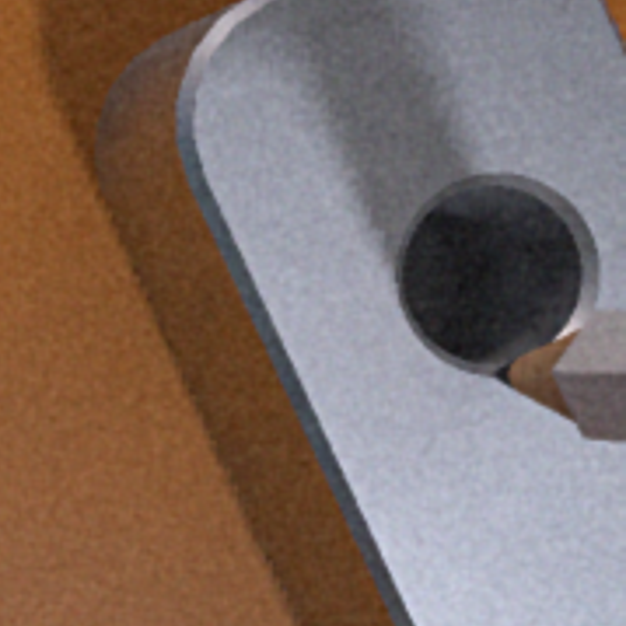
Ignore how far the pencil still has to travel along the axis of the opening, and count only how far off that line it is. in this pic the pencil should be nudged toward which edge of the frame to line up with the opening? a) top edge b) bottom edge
a
